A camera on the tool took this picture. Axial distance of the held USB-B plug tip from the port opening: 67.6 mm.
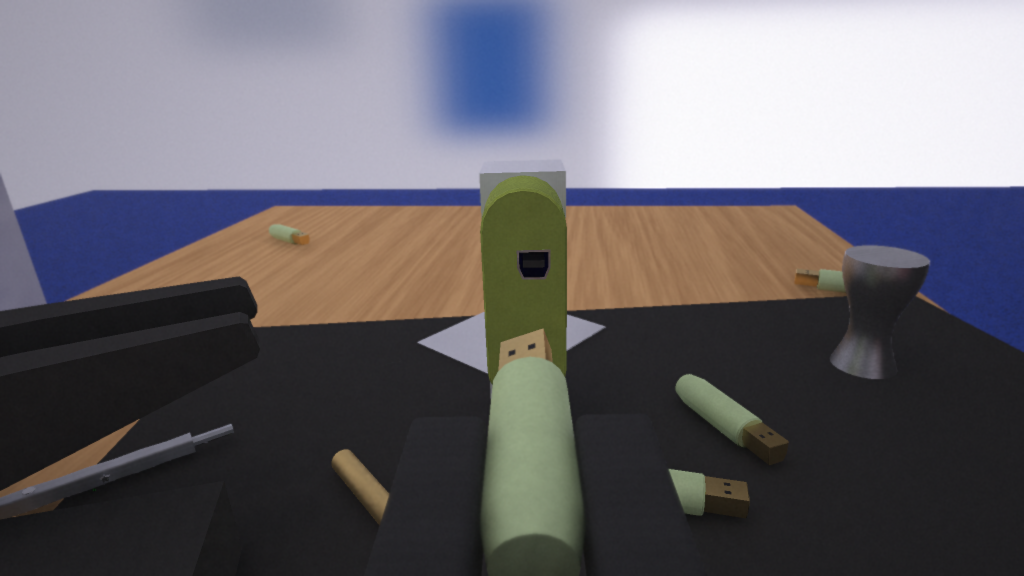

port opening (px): (533, 264)
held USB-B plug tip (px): (528, 352)
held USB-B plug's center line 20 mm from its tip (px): (530, 416)
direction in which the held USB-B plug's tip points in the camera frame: [0.02, -0.36, 0.93]
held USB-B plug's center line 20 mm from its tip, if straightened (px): (530, 416)
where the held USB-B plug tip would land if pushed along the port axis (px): (526, 242)
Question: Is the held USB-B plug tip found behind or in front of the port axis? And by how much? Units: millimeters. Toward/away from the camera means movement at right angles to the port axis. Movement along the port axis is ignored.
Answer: in front, 6.9 mm
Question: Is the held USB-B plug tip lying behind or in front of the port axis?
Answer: in front
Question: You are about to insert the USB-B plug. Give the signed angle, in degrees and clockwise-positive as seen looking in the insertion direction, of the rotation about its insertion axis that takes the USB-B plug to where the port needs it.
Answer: +19°
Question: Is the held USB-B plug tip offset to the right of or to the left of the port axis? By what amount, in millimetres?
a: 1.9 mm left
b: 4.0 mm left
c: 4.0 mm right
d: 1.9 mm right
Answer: a
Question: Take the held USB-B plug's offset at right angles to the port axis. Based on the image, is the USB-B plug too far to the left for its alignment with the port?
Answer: Yes
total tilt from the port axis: 0°
